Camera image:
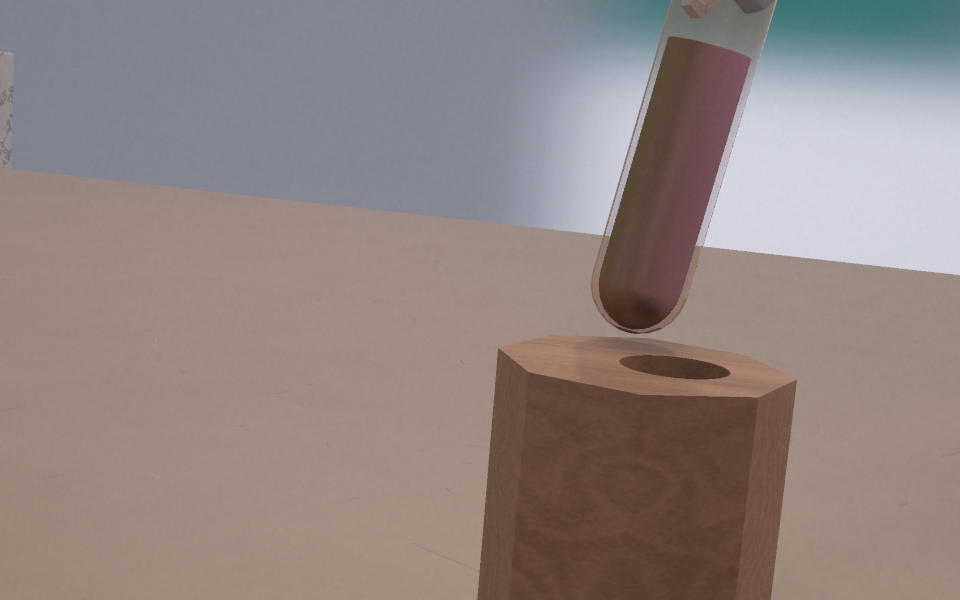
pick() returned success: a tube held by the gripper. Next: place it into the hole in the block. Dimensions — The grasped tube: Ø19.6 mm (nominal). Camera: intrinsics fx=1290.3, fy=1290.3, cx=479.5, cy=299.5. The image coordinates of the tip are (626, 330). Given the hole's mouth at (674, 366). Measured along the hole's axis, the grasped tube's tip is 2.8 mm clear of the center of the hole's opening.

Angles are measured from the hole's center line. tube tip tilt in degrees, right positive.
-11

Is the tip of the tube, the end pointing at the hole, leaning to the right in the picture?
No

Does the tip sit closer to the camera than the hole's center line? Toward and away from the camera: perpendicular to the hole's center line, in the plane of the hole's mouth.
no

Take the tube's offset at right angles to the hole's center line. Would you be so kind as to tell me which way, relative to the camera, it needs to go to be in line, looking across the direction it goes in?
Toward the camera

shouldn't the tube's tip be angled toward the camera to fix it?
no
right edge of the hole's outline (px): (730, 372)
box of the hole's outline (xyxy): [619, 355, 730, 379]
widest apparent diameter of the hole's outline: 112 px
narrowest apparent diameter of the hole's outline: 21 px
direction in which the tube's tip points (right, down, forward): [-0.27, 0.95, 0.13]
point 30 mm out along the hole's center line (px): (691, 206)
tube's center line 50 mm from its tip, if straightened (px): (650, 79)
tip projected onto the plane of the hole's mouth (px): (624, 344)
